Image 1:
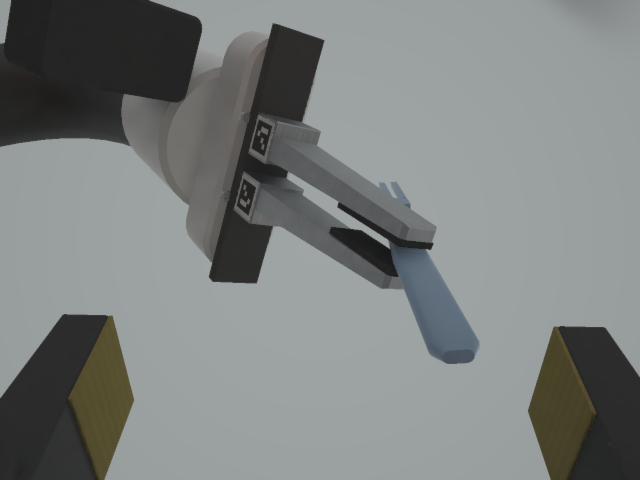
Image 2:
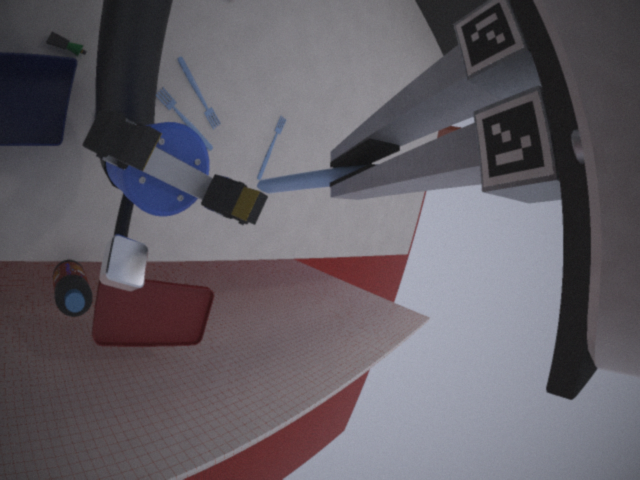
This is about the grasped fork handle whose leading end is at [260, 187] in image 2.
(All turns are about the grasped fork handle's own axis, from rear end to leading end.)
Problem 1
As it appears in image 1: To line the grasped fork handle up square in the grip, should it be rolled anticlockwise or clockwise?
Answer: clockwise
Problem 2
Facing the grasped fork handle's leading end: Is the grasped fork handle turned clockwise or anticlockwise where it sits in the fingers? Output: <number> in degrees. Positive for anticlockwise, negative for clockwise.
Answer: 19
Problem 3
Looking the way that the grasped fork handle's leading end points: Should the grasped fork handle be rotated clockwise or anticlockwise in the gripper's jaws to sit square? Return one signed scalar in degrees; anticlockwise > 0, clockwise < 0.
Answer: 19
